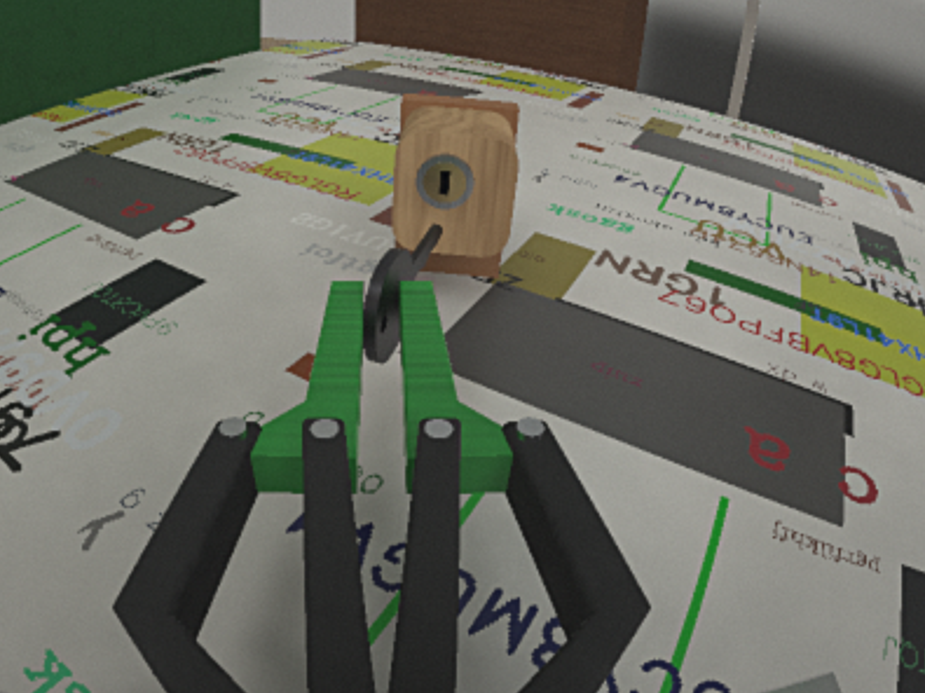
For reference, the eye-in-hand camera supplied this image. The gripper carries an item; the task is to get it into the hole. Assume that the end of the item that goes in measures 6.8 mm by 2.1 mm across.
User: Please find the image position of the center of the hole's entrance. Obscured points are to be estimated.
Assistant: [444, 182]
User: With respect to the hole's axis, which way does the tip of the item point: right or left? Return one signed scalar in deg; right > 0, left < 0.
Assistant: +13
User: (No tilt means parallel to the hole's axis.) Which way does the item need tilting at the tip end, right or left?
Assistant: Left
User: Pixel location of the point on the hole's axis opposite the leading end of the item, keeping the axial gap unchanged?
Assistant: [443, 197]
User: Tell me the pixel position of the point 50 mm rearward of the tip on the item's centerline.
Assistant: [376, 324]
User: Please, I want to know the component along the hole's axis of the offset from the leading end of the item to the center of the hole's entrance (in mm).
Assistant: 10.8 mm
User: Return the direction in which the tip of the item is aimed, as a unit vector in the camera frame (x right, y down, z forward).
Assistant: [0.35, -0.51, 0.79]
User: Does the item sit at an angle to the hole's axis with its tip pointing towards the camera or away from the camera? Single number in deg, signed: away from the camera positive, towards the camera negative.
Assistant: -1
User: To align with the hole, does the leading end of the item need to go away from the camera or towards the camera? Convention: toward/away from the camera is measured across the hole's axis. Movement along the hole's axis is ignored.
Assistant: Towards
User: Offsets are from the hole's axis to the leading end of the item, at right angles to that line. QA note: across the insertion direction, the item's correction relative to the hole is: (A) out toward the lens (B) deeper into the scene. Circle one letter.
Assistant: A
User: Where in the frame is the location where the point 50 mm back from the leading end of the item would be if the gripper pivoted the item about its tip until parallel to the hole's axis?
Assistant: [427, 330]
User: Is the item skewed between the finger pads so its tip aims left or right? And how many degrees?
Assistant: Right, 20°
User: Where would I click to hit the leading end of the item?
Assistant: [438, 230]
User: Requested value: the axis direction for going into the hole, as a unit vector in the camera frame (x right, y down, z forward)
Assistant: [0.13, -0.53, 0.84]
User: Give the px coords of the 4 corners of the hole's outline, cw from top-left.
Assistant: [440, 170], [450, 171], [448, 195], [439, 194]
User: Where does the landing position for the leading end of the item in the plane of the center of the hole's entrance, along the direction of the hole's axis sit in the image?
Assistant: [440, 215]
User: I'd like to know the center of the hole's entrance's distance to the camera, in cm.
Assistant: 18.7 cm
